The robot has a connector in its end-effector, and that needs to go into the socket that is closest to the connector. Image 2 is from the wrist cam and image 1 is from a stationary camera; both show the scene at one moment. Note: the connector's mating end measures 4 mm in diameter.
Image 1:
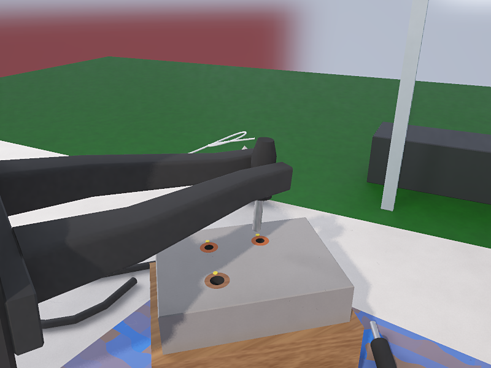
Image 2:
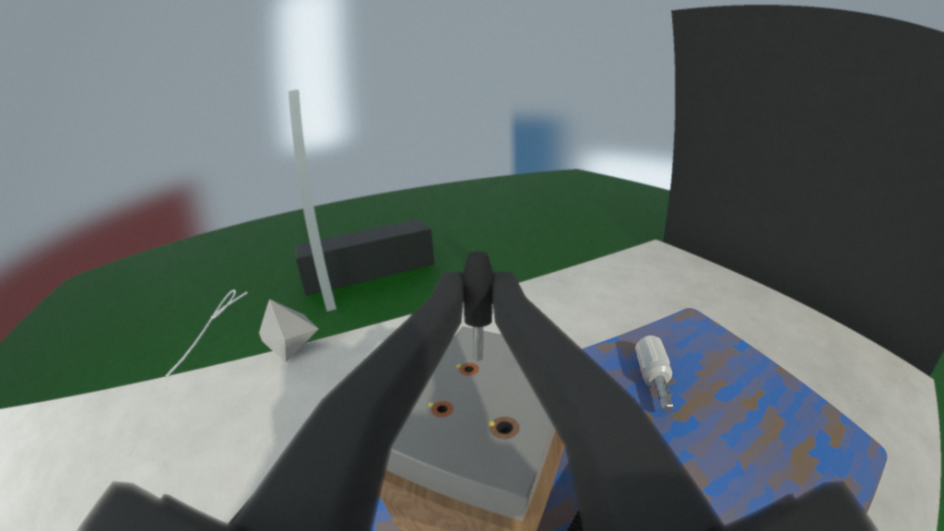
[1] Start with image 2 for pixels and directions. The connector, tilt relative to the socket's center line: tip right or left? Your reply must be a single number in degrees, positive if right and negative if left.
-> -2.1

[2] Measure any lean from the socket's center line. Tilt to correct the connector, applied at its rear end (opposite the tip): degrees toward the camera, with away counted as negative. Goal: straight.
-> 4.8°

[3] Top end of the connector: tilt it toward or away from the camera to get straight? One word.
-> toward

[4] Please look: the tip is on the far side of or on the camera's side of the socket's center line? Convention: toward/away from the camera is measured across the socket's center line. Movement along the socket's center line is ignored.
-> Camera's side
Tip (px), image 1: (256, 229)
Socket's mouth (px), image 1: (260, 240)
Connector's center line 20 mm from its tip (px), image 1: (260, 191)
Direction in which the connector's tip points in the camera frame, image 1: [-0.08, 0.91, 0.41]
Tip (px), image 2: (478, 359)
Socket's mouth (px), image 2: (469, 369)
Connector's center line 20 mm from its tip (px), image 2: (478, 315)
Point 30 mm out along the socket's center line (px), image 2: (465, 311)
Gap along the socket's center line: 10 mm
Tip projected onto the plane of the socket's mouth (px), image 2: (479, 377)
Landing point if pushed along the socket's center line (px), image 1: (256, 248)

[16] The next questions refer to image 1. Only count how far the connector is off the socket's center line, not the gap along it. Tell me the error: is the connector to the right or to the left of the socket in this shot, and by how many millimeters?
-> To the left, 2 millimeters
